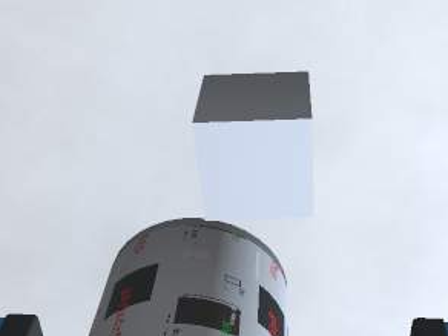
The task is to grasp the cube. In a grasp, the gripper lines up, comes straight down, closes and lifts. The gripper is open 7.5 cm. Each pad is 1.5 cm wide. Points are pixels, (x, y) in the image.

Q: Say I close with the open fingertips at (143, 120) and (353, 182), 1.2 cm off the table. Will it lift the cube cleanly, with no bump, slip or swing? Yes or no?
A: Yes
